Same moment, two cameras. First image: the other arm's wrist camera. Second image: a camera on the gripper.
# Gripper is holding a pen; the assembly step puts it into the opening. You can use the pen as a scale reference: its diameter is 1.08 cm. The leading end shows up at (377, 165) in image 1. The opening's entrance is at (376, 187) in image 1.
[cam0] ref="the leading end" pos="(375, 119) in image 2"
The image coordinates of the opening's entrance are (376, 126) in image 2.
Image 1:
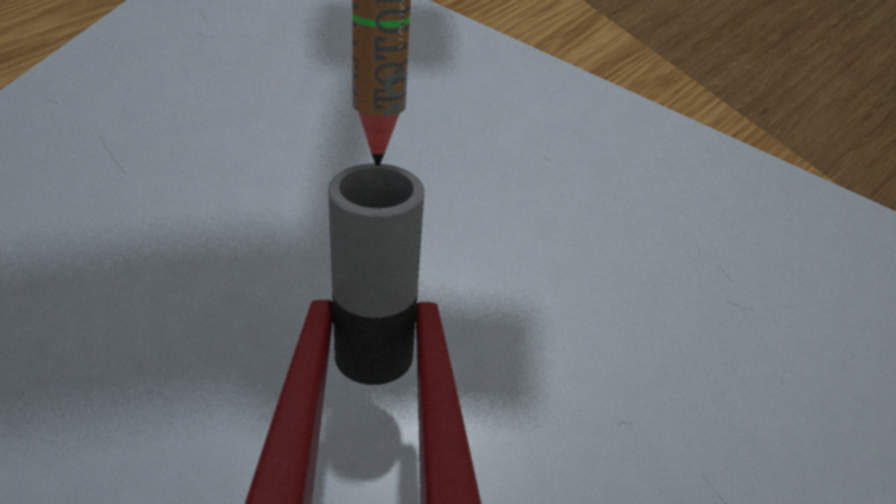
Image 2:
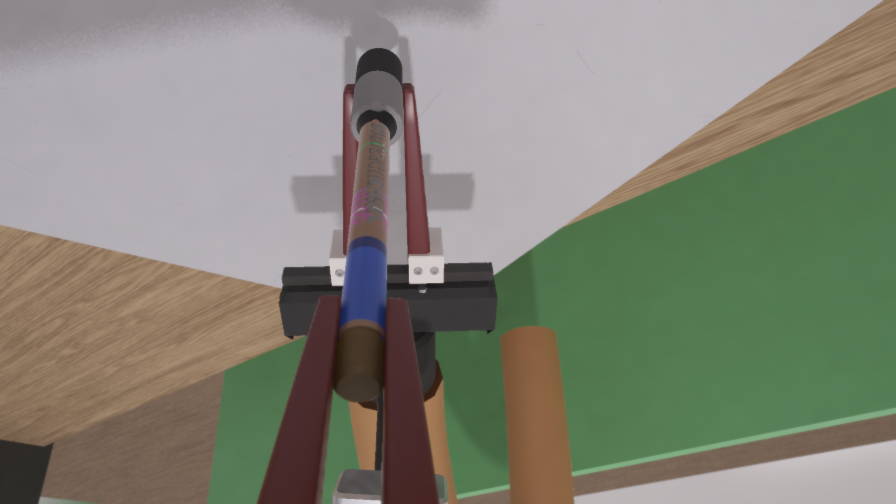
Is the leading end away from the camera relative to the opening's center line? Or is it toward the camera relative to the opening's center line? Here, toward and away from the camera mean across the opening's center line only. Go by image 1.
Away
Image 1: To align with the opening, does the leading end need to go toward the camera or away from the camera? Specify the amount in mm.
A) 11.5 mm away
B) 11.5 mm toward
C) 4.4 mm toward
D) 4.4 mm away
C
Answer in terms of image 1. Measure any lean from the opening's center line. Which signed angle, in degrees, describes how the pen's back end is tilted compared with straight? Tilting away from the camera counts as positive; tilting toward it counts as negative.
+4.6°
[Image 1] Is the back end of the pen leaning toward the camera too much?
No
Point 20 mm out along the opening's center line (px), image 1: (378, 98)
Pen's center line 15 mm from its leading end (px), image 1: (379, 96)
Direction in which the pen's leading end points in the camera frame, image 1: [-0.08, 0.83, 0.55]
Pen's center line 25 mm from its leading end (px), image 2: (373, 150)
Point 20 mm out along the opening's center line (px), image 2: (375, 154)
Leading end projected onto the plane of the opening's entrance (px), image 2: (376, 116)
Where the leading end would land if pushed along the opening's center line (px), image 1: (377, 175)
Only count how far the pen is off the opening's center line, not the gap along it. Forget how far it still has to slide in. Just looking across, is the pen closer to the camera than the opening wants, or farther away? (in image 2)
closer
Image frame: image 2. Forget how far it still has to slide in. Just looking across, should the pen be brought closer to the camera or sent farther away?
farther away
